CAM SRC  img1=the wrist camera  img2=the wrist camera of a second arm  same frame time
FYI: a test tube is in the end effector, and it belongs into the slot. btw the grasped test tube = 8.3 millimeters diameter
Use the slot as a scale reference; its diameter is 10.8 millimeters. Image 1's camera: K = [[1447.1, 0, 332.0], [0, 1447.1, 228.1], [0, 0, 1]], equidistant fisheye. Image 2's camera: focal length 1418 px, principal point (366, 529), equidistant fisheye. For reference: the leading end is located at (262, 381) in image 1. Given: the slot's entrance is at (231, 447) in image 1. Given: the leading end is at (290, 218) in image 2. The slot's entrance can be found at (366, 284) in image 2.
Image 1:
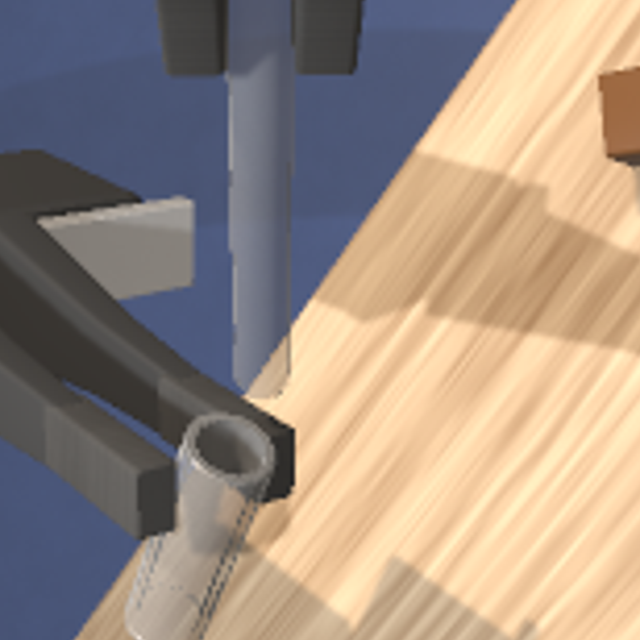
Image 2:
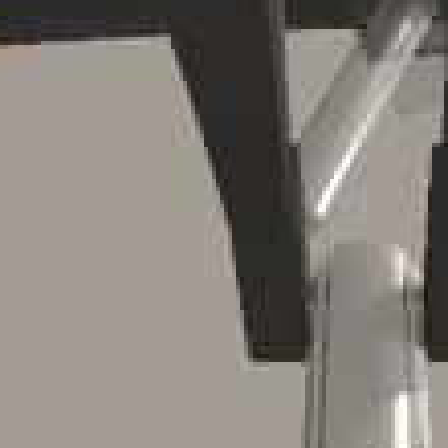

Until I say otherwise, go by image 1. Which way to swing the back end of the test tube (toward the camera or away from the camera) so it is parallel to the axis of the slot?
Away

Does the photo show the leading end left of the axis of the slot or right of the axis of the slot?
Right

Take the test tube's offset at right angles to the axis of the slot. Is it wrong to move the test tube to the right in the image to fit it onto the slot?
Yes

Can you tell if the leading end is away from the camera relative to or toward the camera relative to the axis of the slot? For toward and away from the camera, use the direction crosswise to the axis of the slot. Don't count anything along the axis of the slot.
Away

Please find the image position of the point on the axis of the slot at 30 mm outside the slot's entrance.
(287, 299)

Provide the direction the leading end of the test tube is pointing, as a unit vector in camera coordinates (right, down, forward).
[-0.03, 0.74, 0.67]

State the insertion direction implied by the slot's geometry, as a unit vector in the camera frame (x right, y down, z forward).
[-0.30, 0.76, 0.58]

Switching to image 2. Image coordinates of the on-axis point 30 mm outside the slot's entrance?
(366, 174)

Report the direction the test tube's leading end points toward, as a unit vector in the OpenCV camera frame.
[-0.26, 0.71, -0.65]

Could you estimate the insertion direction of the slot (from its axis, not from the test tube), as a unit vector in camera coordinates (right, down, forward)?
[0.00, 0.68, -0.74]

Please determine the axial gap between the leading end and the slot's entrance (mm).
3 mm

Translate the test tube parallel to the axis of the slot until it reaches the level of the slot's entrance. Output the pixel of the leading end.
(289, 229)

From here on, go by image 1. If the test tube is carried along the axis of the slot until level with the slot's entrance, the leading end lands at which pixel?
(257, 394)
